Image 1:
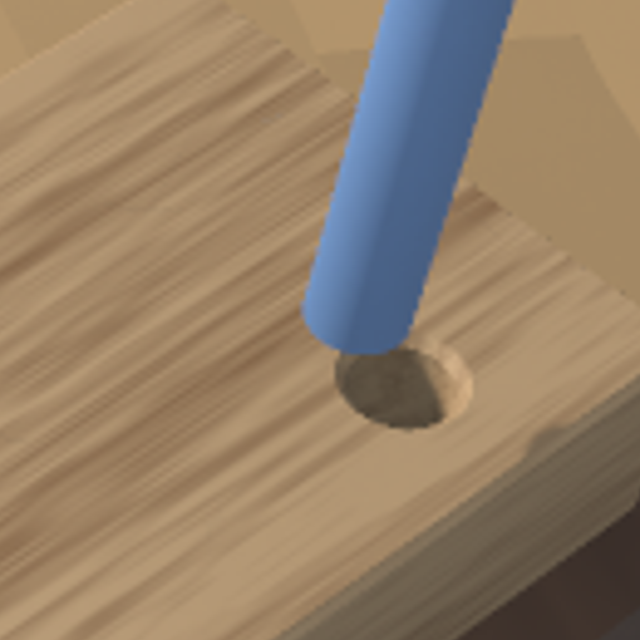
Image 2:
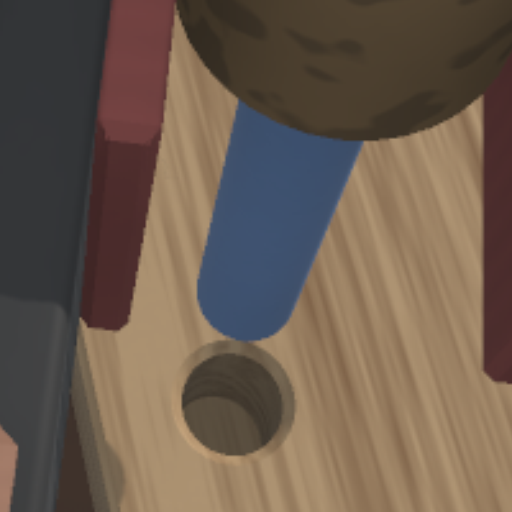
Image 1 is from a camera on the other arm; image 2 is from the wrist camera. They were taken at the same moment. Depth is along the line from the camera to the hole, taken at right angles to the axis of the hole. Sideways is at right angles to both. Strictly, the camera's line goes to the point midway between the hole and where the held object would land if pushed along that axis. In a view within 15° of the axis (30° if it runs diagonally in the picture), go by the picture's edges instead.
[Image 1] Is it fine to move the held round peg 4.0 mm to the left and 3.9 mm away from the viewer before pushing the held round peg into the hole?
No. That move goes the wrong way. Move the held round peg 4.0 mm to the right and 3.9 mm away from the viewer. Then guide it straight in.
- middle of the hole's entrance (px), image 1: (403, 379)
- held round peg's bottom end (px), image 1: (357, 314)
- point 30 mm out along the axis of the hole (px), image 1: (512, 17)
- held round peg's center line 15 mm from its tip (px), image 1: (410, 136)
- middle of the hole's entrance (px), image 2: (233, 401)
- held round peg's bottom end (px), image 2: (245, 292)
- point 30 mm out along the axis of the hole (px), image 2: (290, 270)
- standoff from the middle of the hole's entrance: 8.3 mm
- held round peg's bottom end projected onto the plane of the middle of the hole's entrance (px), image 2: (233, 326)
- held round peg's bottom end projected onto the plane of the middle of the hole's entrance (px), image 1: (332, 405)
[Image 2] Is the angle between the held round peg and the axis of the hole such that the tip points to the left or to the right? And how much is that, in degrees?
0.9° right
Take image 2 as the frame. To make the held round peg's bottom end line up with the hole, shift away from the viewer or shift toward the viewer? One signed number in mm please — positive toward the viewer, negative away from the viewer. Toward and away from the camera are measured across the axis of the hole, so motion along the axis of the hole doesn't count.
5.1
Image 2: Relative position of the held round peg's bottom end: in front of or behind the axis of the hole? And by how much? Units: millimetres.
5.1 mm behind
